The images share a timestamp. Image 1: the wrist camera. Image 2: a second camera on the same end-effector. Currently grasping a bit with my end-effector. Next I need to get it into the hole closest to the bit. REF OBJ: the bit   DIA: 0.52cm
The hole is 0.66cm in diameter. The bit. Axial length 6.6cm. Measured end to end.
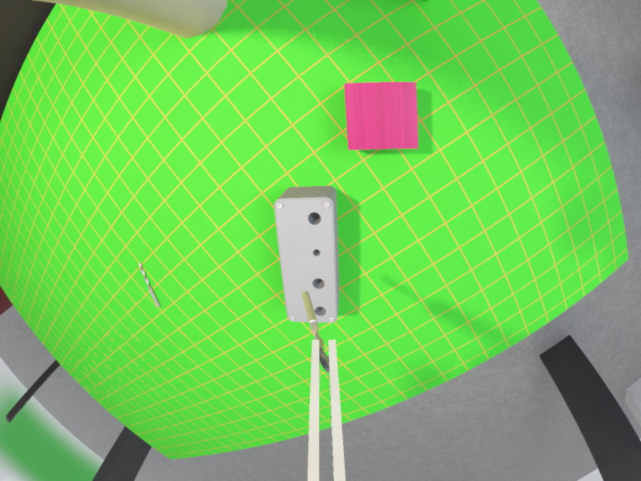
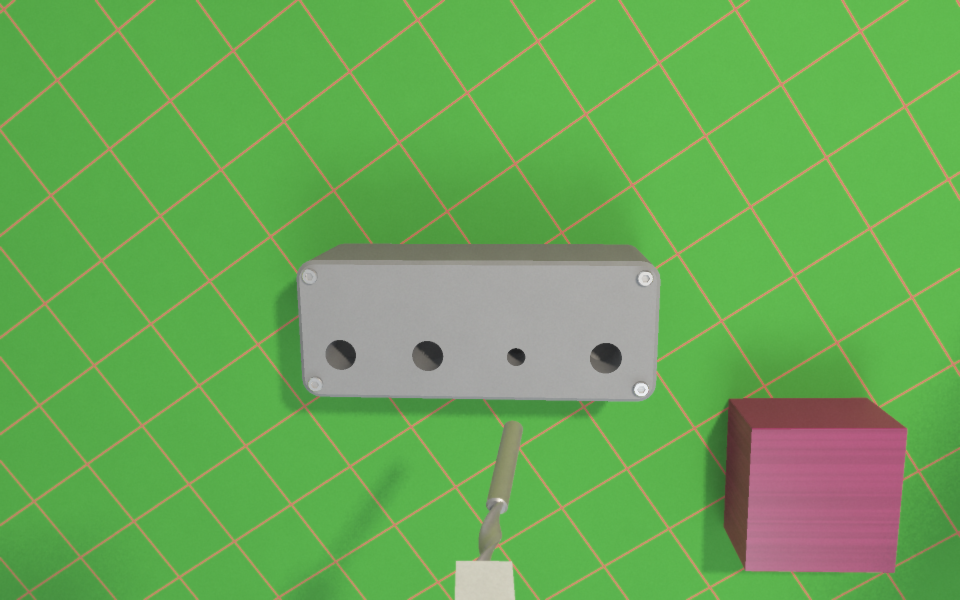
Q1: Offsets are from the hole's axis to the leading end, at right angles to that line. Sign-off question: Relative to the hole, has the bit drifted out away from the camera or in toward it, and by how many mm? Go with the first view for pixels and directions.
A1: In toward the camera, 0.8 mm
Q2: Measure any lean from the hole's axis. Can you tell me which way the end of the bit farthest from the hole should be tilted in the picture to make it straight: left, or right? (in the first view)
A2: Left
